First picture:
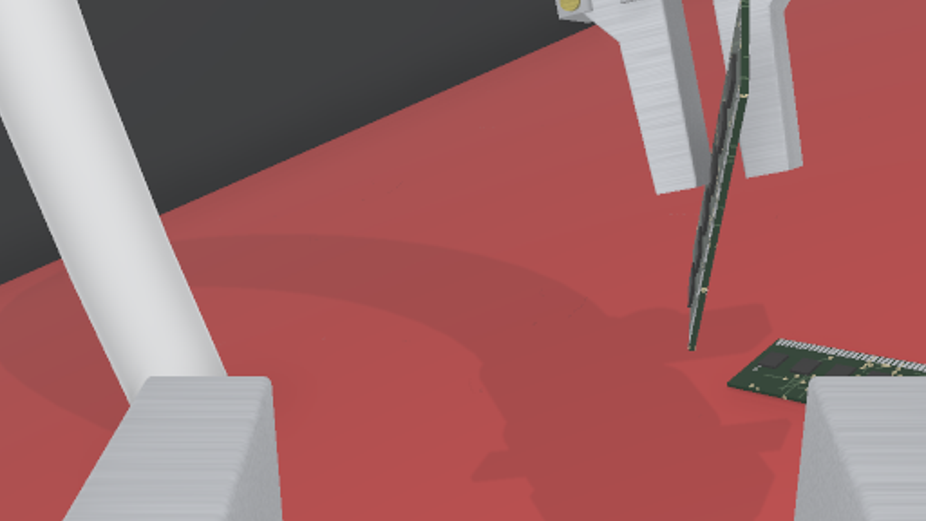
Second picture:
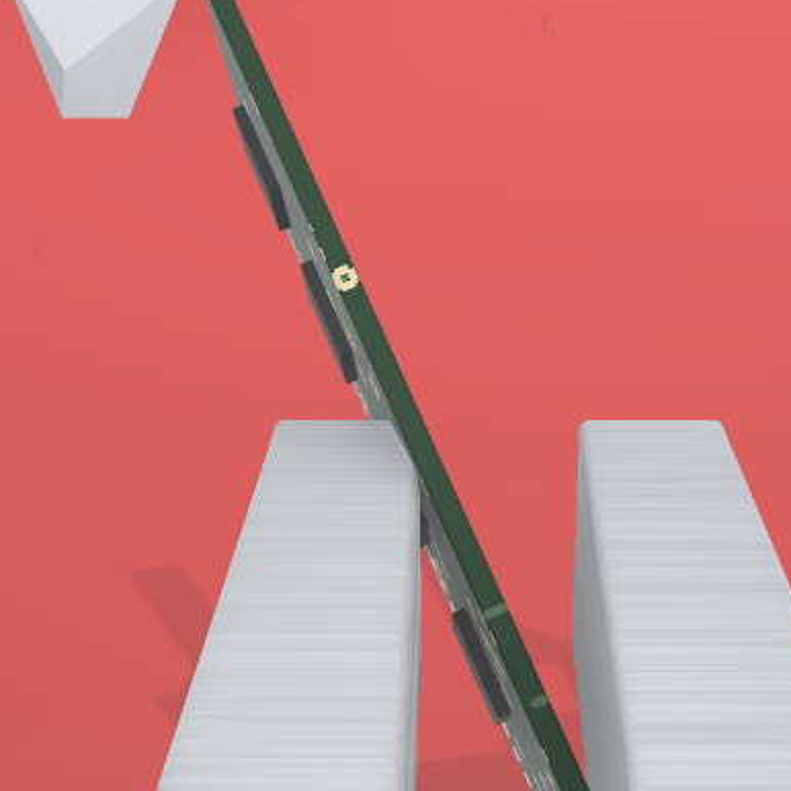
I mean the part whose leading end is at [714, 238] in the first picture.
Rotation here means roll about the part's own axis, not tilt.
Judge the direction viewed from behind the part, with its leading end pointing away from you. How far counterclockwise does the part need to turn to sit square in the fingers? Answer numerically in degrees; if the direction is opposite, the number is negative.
-24
